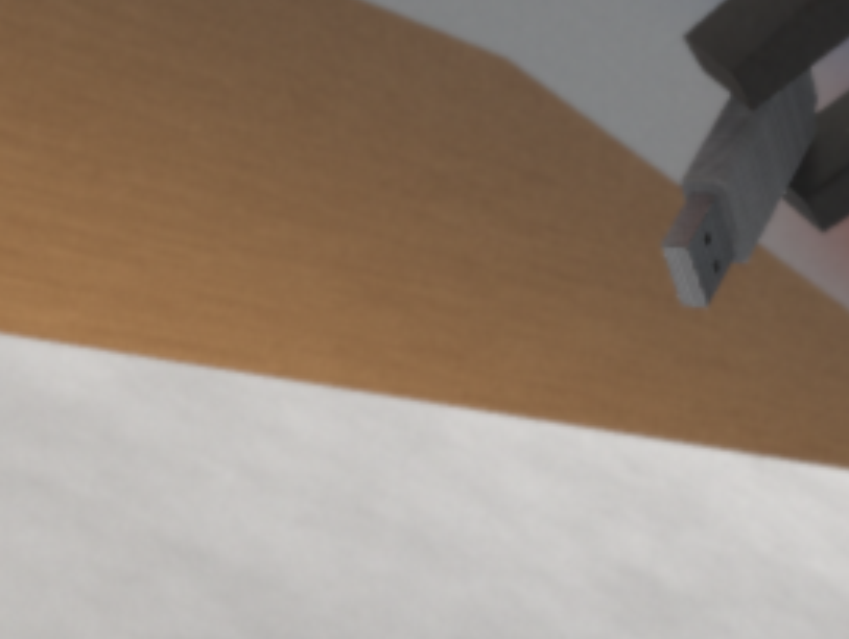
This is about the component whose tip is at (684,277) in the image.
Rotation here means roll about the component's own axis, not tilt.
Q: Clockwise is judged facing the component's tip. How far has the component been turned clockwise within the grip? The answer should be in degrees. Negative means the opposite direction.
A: +15

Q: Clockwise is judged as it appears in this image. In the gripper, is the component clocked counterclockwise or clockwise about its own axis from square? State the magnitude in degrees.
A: clockwise, 15°

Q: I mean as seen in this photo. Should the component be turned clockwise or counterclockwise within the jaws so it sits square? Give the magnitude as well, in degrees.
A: counterclockwise, 15°

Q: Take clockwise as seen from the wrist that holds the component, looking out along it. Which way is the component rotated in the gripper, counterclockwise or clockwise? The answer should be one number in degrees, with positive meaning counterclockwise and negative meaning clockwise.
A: +15
